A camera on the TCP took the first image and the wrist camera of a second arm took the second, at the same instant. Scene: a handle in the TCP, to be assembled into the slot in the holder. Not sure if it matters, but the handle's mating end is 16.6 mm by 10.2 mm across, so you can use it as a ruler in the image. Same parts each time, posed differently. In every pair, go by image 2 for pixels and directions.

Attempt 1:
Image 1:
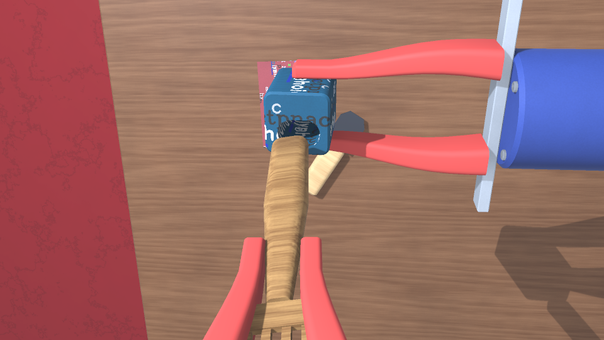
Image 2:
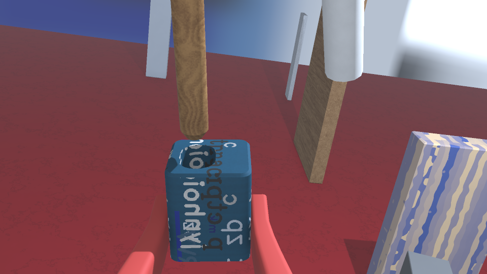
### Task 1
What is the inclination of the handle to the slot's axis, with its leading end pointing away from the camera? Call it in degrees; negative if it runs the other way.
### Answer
7

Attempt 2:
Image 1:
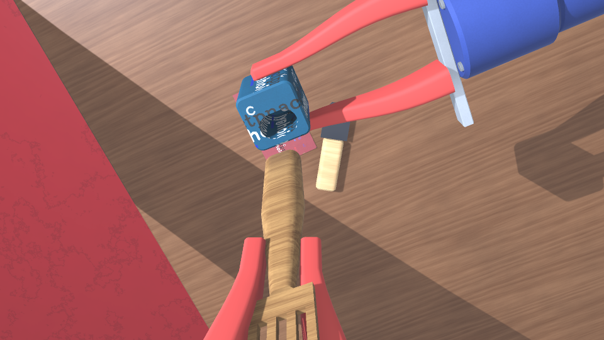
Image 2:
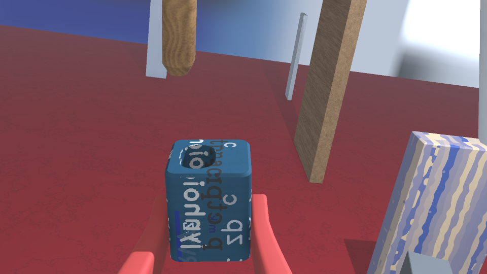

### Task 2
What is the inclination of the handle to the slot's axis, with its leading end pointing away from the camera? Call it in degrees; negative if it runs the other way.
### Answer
3

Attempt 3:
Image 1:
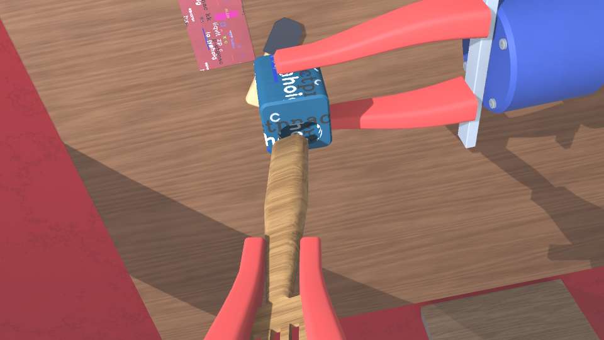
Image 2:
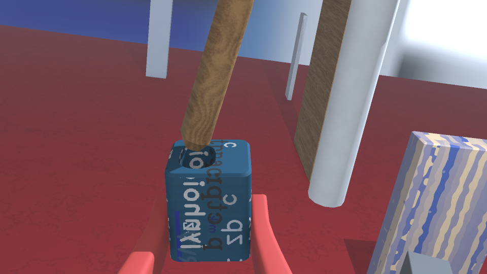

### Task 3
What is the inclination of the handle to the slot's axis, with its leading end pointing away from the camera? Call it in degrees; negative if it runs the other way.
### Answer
-5

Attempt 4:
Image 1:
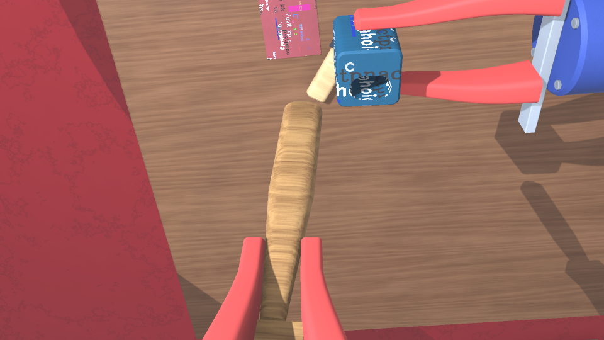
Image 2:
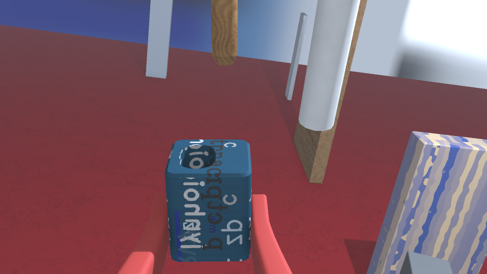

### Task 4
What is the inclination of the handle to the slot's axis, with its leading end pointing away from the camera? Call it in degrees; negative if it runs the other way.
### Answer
-5
